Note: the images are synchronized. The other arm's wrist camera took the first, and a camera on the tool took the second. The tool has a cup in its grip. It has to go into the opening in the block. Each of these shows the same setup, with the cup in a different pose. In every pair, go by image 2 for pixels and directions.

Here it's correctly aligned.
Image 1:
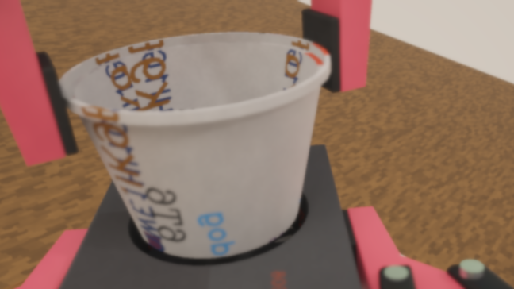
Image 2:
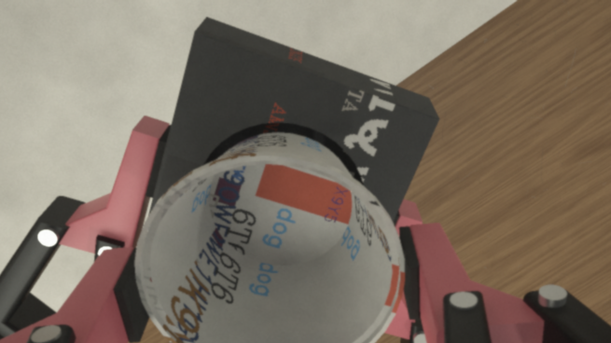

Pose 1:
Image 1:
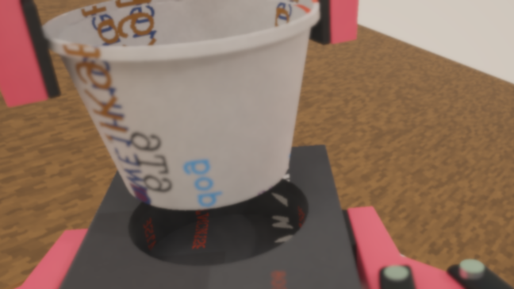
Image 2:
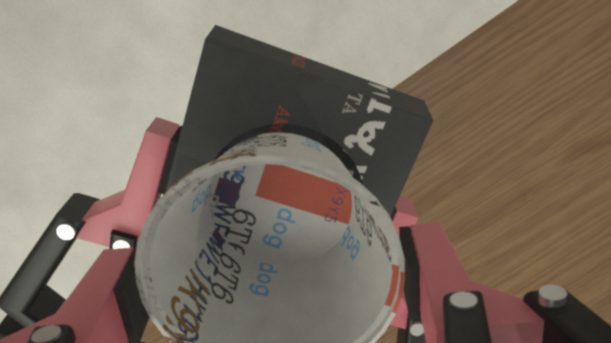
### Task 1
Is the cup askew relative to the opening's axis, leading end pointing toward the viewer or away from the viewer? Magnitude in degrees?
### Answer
0.0°

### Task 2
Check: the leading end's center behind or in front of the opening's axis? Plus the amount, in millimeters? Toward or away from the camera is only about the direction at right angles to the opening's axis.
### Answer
In front, 3.7 mm

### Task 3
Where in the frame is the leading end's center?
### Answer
[281, 203]

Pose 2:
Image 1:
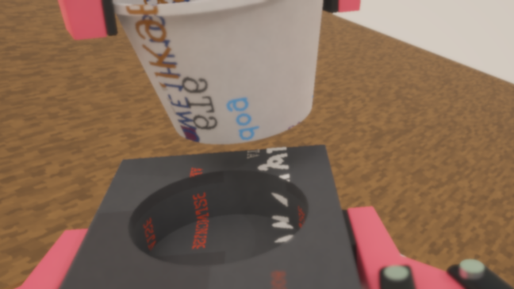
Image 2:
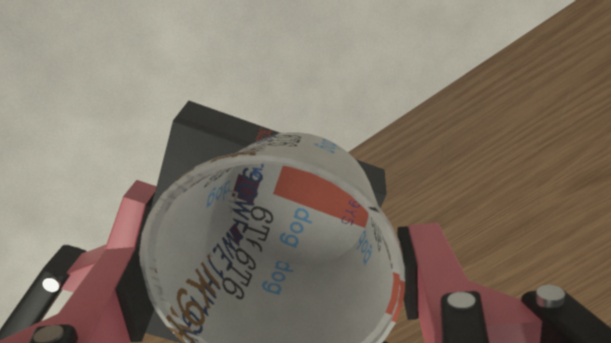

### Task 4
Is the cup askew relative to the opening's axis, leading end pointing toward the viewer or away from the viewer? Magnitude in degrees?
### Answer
Toward, 1.2°

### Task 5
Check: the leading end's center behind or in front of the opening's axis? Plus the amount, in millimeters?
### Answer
In front, 28.9 mm

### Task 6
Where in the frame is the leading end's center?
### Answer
[299, 203]

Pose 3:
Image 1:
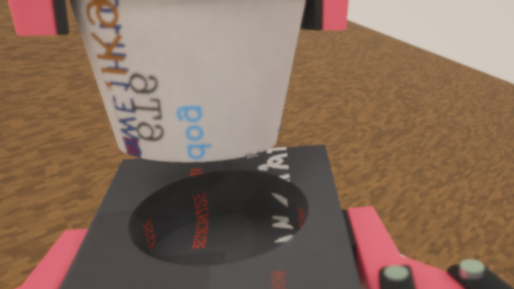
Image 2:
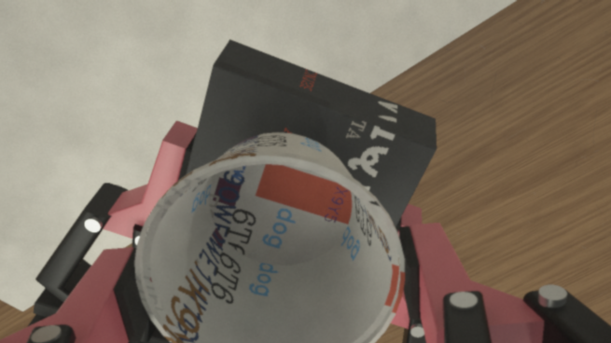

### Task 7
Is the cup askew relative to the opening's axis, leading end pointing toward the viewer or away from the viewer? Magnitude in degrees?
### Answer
Away, 10.0°

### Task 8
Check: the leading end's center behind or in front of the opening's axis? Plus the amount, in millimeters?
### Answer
In front, 11.6 mm

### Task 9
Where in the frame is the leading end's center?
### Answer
[281, 203]

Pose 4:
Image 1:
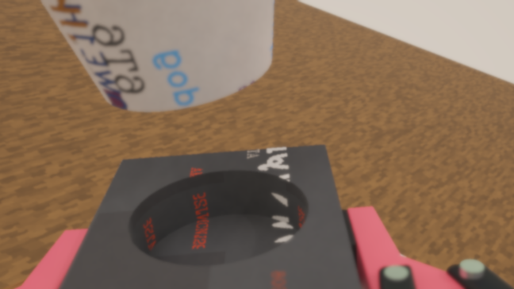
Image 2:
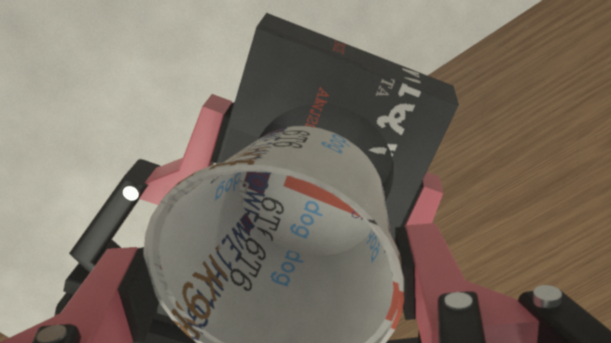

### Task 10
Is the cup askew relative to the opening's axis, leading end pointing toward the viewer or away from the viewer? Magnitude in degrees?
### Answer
Toward, 4.4°

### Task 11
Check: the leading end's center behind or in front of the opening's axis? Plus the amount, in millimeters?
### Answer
In front, 8.5 mm

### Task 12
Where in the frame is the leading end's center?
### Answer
[309, 195]
